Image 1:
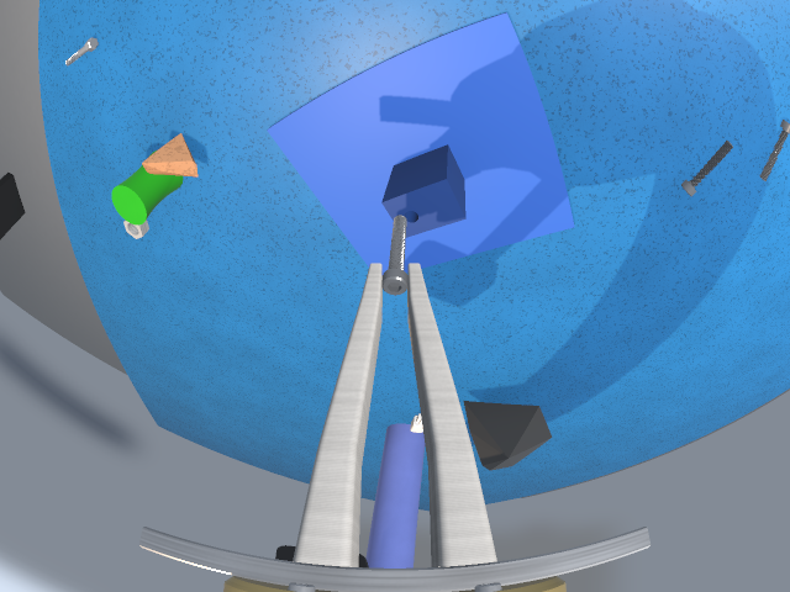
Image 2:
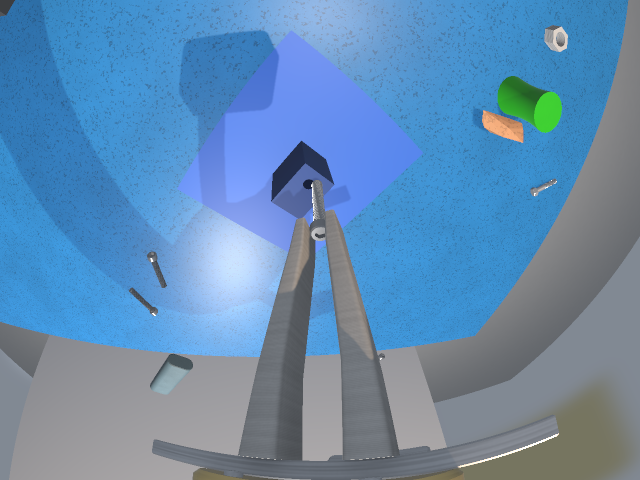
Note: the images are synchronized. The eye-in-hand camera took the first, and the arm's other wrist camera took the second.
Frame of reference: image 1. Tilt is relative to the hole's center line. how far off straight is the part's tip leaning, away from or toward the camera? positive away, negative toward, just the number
+2°

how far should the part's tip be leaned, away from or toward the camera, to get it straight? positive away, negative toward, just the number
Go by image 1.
-2°

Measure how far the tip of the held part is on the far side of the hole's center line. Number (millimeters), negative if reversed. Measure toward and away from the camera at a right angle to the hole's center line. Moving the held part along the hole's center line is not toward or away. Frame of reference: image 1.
0.7

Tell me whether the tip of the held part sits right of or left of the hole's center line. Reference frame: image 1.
left

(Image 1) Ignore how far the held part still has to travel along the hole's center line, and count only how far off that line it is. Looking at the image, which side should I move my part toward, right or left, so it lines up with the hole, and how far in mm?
Right, 4.6 mm
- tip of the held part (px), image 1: [400, 220]
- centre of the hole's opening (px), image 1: [411, 216]
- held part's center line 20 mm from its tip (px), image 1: [397, 248]
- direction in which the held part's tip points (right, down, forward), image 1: [0.06, -0.73, 0.68]
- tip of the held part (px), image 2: [316, 184]
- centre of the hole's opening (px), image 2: [308, 184]
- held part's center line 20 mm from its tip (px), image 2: [318, 205]
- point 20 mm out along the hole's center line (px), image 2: [311, 203]
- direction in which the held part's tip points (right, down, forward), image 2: [-0.05, -0.68, 0.73]
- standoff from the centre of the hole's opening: 3.3 mm
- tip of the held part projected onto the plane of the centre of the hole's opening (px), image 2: [316, 181]
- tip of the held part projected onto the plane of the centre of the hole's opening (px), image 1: [401, 216]

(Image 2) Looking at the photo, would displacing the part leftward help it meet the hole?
Yes

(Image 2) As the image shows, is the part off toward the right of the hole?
Yes
